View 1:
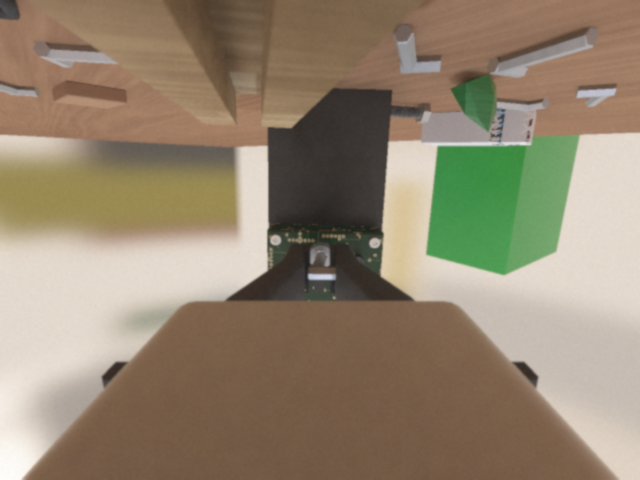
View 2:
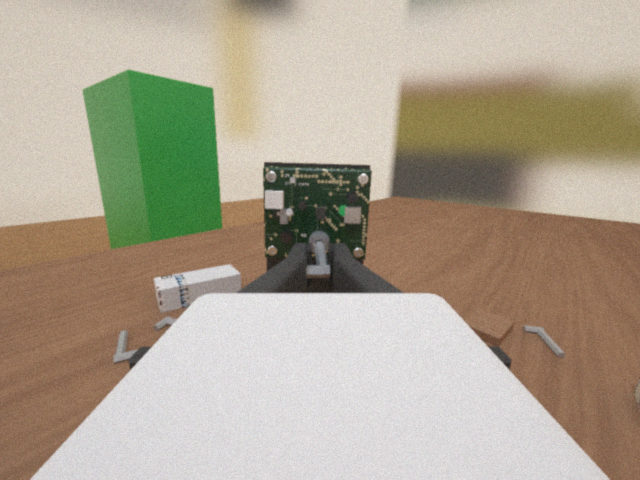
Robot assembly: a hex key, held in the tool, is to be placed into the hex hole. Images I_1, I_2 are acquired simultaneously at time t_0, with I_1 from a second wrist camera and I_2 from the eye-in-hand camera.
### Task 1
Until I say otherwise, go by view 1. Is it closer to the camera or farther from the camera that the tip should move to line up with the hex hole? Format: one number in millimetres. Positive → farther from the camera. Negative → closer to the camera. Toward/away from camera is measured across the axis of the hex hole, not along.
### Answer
0
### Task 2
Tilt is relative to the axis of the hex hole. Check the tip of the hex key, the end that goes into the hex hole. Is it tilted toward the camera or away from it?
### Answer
Away from it
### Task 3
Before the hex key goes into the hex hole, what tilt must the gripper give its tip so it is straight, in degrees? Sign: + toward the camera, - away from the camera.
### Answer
+6°
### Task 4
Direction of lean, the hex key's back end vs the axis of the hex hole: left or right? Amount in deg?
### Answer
left, 3 degrees
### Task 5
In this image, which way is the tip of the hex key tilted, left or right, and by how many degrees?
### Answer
Right, 3 degrees
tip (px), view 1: (320, 258)
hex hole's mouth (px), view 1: (320, 257)
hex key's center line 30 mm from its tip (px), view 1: (316, 270)
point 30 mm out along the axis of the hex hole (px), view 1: (320, 274)
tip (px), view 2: (319, 245)
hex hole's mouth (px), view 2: (319, 244)
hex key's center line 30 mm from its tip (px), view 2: (322, 266)
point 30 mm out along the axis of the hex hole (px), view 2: (319, 260)
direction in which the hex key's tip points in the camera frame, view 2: [-0.06, -0.37, 0.93]
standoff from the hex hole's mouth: 2 mm
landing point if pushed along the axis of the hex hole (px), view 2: (319, 244)
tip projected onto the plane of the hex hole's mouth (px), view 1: (320, 257)
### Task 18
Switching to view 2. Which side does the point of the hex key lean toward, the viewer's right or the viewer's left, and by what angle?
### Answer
The viewer's left, 3°
